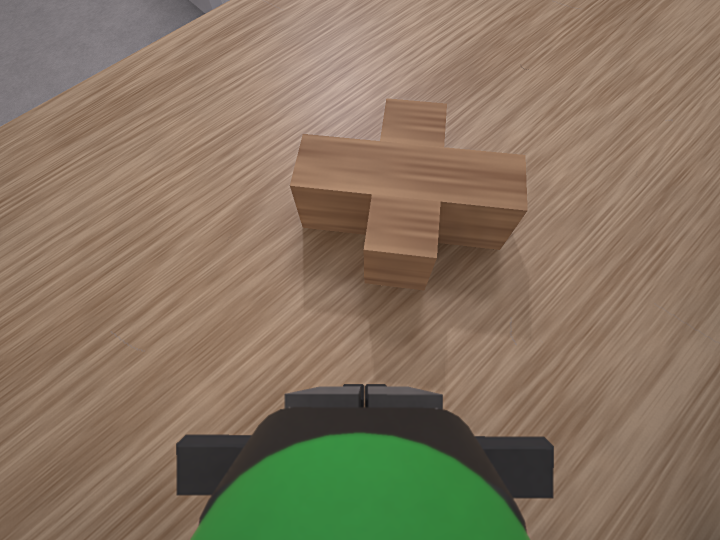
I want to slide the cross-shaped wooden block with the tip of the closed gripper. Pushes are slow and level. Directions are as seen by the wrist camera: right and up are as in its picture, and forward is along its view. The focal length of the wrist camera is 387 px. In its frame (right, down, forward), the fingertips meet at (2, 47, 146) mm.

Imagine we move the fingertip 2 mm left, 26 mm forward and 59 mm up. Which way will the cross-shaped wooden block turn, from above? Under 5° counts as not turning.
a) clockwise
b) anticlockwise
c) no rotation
a

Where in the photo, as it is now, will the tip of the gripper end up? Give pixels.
(358, 242)

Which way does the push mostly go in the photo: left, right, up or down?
up
